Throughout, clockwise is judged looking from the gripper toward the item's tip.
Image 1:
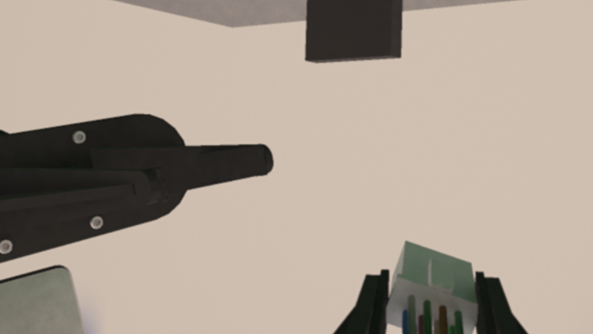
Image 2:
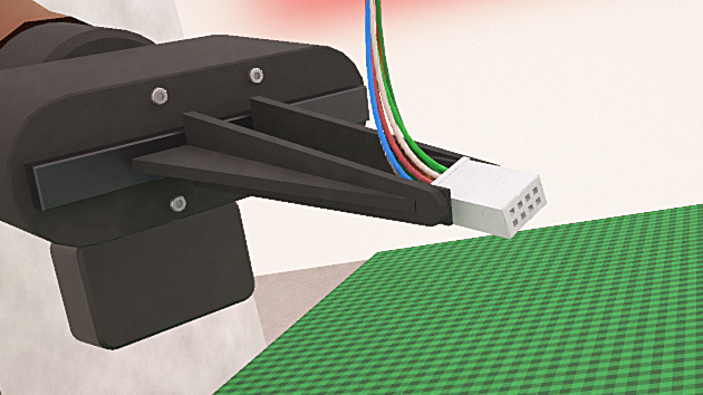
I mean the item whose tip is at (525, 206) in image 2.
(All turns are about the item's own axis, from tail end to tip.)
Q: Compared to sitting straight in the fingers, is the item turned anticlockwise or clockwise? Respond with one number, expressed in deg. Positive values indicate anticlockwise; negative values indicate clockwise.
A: -18
